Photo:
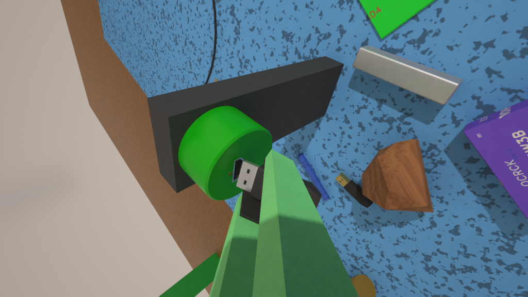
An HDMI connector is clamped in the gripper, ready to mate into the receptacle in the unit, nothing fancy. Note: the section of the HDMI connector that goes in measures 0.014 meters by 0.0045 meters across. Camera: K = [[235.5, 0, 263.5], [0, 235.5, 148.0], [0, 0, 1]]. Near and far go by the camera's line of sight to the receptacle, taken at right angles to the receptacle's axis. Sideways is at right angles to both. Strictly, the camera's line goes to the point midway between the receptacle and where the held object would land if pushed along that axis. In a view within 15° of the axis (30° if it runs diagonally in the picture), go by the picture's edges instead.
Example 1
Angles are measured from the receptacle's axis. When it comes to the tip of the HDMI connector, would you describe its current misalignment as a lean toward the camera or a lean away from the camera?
Toward
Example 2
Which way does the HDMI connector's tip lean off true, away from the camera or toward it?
Toward
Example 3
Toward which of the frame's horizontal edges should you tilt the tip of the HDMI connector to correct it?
Toward the top edge
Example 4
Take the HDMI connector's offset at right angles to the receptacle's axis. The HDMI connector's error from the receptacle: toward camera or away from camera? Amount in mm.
Toward camera, 2.6 mm.
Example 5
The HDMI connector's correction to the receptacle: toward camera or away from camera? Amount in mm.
Away from camera, 2.6 mm.
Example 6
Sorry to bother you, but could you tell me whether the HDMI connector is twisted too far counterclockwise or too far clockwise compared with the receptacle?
Clockwise
